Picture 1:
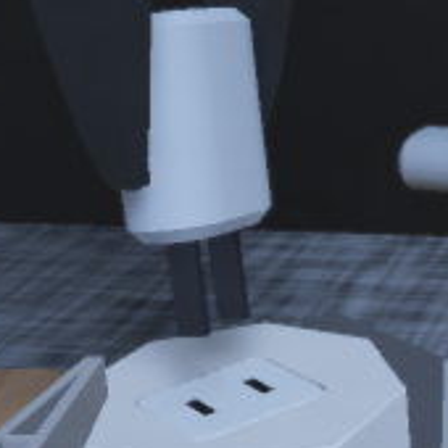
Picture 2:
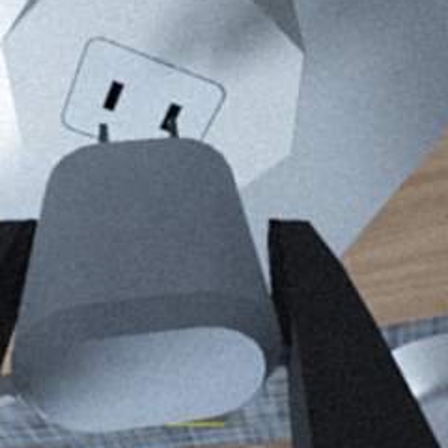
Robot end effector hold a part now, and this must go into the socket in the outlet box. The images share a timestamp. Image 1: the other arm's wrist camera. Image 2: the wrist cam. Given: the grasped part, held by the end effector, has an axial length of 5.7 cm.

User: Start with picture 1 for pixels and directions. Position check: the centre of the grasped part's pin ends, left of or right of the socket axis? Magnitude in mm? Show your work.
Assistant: Tip at (215, 328), socket at (229, 396)
Gap along the axis ≈ 12.9 mm
Pushed straight in, it lands at (223, 392)
Its miss has a component of 6.2 px left
Scale that way ≈ 5.41 px/mm
Offset = 6.2 / 5.41 = 1.1 mm
So: left, 1.1 mm
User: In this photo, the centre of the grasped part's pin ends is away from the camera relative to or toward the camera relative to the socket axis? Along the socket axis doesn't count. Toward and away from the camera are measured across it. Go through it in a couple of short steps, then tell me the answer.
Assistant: Picture 1: tip at (215, 328), socket at (229, 396)
Picture 2: tip at (139, 134), socket at (142, 107)
Let g be the gap along the axis, d the offset away from picture 1's camera, and s the offset to the right in picture 1
s ≈ -1.2 mm
In picture 1 it looks 12.6 mm out along the axis: 0.91 g + 0.42 d = 12.6
In picture 2 it looks 5.2 mm out along the axis: 0.55 g - 0.64 d + 0.53 s = 5.2
Solving: g = 12.9 mm, d = 2.0 mm
So: away
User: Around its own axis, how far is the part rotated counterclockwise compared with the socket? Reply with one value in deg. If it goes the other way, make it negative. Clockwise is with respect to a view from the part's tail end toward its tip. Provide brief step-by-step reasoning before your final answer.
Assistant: Across its tip, its midline runs from (201, 328) to (229, 328)
Matched to the socket, that would run from (206, 326) to (223, 330)
So it's rolled about 25° counterclockwise
So: +25
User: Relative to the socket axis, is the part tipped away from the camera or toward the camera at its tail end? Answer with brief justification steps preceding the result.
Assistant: If it were straight, the part would be seen about 68° from end-on
It's seen about 79° from end-on
Its tail end leans 79 - 68 = 11° away from the camera, so its tip points toward the camera
So: away
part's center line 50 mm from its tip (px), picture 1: (180, 52)
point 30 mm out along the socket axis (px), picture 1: (211, 242)
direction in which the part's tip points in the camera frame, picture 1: [0.10, 0.98, 0.17]
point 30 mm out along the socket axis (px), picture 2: (123, 203)
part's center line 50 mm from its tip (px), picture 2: (149, 333)
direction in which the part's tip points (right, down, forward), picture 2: [-0.14, -0.52, 0.84]
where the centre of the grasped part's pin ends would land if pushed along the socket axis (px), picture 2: (146, 98)
